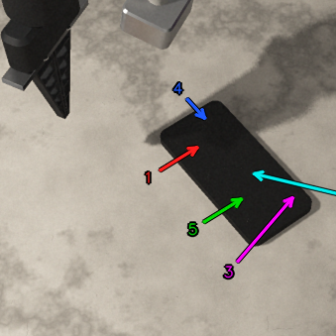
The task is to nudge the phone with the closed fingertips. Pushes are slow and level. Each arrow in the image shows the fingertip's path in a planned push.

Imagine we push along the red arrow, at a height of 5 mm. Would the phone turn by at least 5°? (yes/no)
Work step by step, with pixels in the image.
The push goes from [160, 170] to [196, 147].
In the image, it goes mostly right.
The center of mass is at [234, 170].
The push's line passes above the center of mass.
Pushing right, above the center of mass, turns it clockwise.
Answer: yes
